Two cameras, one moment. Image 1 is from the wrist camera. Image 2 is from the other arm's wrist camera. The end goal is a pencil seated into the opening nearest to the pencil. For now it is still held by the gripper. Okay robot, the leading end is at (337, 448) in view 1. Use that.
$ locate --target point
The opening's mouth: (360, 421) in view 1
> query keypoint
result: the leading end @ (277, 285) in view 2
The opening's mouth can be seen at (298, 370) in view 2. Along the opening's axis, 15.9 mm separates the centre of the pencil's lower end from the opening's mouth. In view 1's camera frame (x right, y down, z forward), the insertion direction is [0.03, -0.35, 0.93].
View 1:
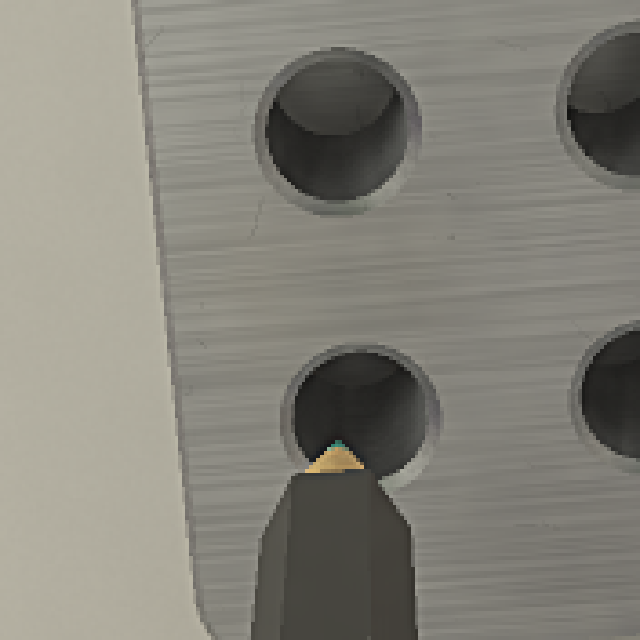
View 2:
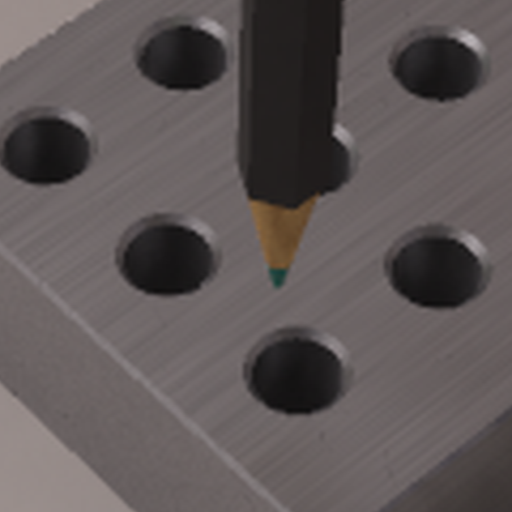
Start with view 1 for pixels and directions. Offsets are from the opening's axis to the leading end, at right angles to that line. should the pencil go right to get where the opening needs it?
yes
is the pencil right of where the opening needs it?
no
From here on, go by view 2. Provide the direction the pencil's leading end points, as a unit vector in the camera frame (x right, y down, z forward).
[0.03, 0.43, 0.90]
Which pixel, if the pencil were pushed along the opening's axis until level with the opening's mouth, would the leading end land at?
(272, 365)
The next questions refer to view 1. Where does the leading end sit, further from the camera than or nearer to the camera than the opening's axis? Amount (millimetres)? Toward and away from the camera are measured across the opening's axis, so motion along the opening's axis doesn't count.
2.8 mm nearer
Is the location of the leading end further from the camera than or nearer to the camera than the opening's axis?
nearer
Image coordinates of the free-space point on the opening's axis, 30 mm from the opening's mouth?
(368, 539)
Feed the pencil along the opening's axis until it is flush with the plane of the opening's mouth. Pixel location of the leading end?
(335, 391)
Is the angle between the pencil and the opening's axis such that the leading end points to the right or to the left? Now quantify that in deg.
1° right
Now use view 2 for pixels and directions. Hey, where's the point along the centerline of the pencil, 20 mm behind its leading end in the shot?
(283, 172)
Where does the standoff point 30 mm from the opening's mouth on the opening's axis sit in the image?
(312, 212)
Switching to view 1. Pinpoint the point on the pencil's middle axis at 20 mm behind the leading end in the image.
(335, 533)
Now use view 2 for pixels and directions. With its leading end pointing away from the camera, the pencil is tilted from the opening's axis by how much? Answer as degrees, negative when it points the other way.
1
